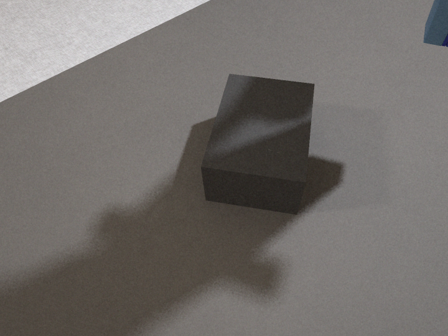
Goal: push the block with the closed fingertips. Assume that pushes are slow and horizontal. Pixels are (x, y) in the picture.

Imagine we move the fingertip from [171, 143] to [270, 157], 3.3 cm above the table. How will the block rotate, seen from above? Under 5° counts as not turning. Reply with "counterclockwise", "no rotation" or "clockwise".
counterclockwise
